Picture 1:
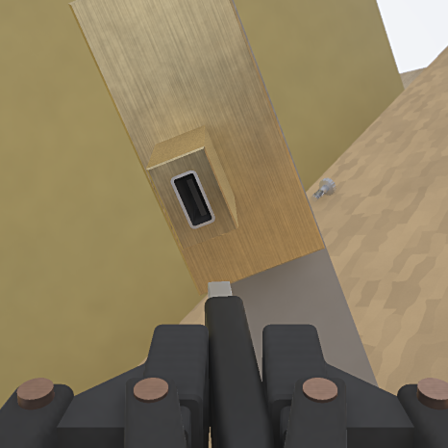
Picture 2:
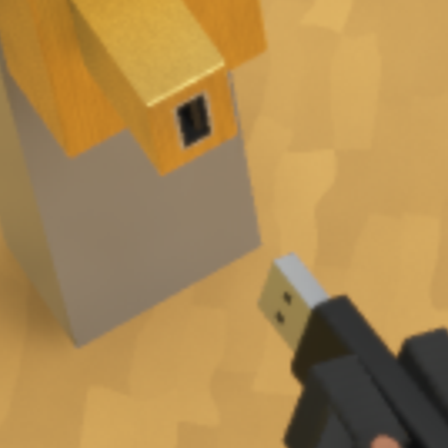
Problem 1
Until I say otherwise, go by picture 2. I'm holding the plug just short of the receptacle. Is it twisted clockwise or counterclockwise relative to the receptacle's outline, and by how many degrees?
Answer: Clockwise, 21.3 degrees.
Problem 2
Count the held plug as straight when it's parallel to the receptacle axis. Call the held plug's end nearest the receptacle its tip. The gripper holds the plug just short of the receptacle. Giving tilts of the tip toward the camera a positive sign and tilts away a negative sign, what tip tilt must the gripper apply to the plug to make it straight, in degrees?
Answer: -1.9°
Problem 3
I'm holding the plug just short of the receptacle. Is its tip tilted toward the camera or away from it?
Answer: Toward the camera.
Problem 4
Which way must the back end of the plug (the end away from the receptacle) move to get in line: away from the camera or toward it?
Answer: Toward it
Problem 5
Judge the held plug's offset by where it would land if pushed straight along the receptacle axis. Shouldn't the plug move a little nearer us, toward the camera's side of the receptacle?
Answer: Yes
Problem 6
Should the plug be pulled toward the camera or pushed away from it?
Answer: pulled
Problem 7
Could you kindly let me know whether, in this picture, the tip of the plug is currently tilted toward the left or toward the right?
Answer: The tip is tilted toward the left.
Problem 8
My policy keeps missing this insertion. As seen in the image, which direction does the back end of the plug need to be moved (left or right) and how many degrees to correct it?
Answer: Left, 2.8 degrees
